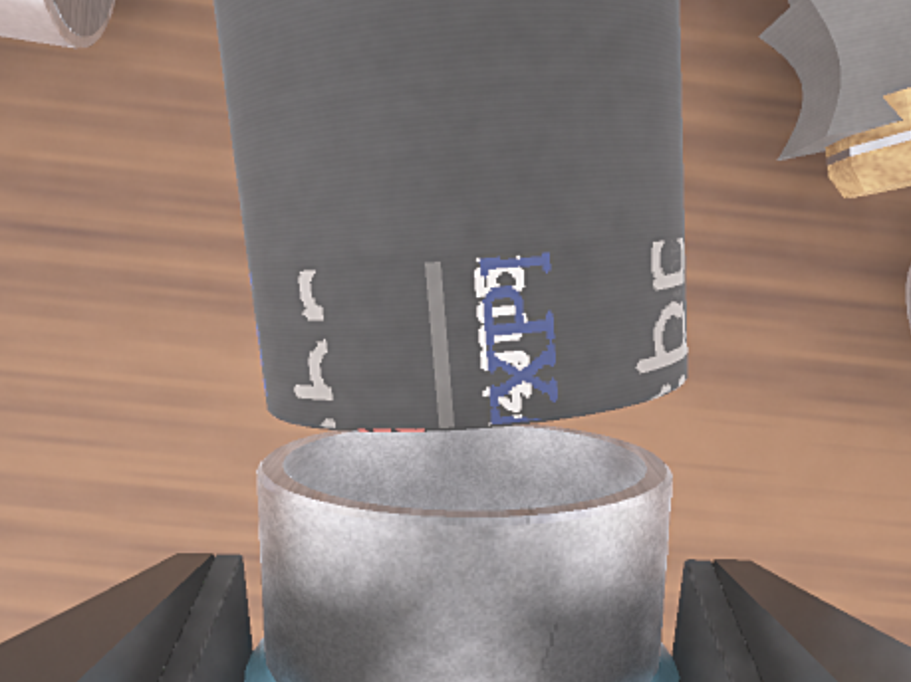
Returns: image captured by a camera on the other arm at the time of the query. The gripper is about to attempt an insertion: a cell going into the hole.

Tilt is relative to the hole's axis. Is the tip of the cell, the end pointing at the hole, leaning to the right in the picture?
Yes
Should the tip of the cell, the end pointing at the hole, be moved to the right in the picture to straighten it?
No
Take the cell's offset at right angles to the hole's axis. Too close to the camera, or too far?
Too close.
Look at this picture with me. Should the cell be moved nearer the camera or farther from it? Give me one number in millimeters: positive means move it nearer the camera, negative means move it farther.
-8.9 mm
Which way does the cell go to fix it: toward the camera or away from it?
Away from the camera, 8.9 mm.
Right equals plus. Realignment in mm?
-0.7 mm
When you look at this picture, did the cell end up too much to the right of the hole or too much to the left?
right
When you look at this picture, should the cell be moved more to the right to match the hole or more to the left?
left
